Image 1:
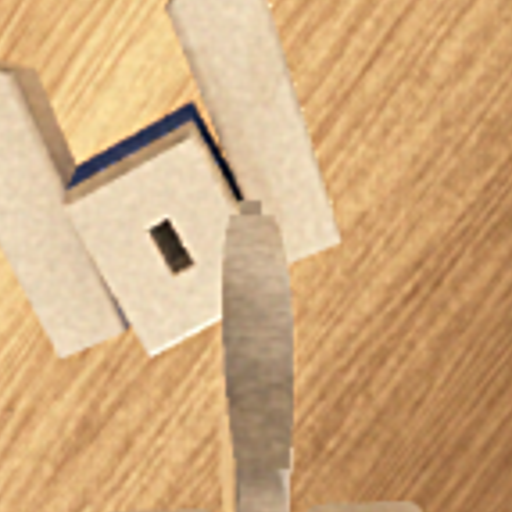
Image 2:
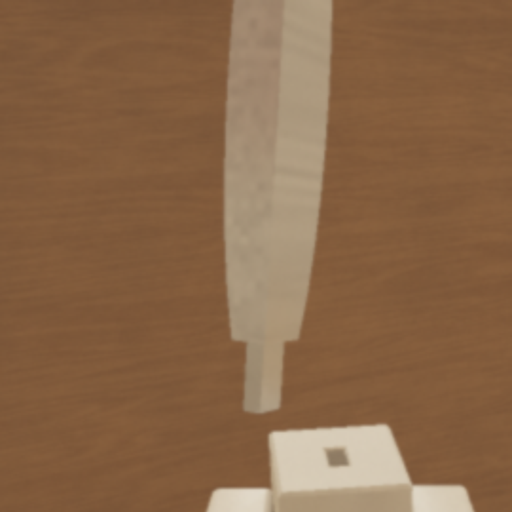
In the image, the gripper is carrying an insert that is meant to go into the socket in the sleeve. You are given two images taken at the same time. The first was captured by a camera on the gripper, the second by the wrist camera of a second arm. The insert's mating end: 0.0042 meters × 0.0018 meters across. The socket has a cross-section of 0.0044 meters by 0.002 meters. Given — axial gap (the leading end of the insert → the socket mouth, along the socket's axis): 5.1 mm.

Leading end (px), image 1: [249, 223]
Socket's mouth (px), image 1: [170, 246]
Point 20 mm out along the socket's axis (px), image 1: [167, 293]
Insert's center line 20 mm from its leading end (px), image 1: [253, 332]
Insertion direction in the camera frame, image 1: [-0.03, -0.32, 0.95]
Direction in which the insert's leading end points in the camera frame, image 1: [-0.02, -0.54, 0.84]
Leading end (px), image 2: [261, 409]
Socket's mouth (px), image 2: [336, 456]
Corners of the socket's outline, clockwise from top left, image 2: [324, 448], [344, 446], [349, 465], [329, 466]
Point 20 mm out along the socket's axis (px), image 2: [331, 249]
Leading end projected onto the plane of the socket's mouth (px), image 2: [264, 458]
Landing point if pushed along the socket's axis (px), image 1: [248, 213]

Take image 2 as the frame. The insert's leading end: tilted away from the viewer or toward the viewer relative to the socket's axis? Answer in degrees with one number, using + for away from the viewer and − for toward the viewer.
-12

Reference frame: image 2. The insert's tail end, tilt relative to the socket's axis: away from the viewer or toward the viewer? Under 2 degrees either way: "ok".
Away

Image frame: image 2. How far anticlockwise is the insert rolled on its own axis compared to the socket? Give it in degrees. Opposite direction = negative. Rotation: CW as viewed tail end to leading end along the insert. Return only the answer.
-30

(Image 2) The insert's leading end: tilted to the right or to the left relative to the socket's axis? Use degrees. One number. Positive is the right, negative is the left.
-6

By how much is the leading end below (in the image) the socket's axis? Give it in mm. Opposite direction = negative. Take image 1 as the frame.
-2.8
